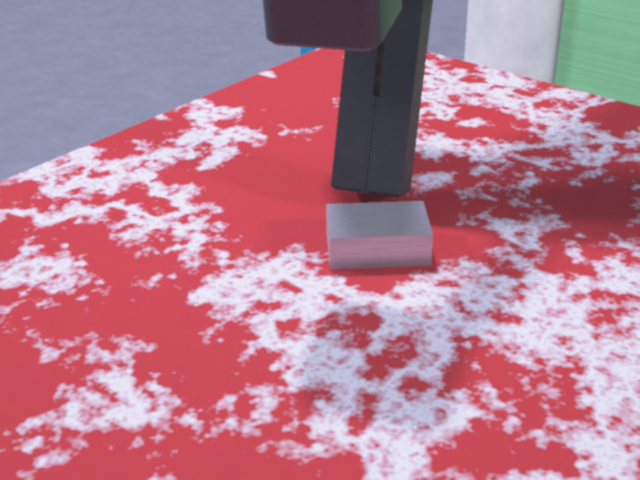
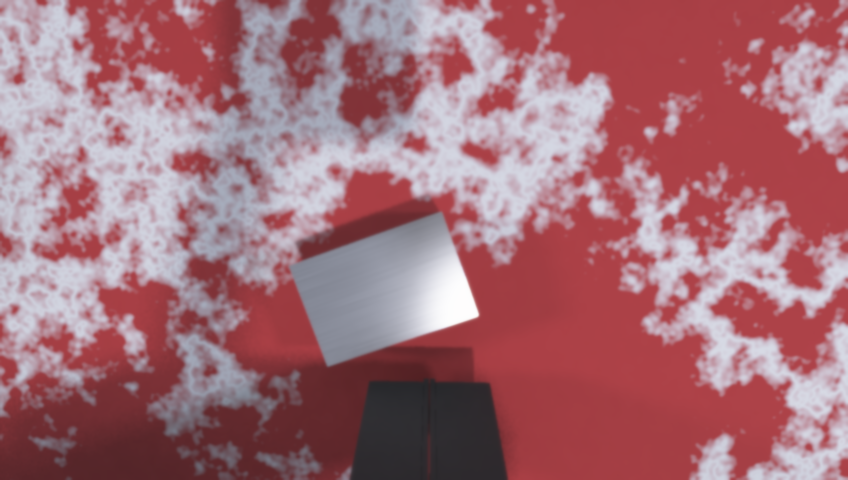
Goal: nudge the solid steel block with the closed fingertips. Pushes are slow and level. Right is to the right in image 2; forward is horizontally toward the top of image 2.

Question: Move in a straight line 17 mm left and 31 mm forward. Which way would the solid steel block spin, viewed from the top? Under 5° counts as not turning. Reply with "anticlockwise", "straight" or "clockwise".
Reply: clockwise
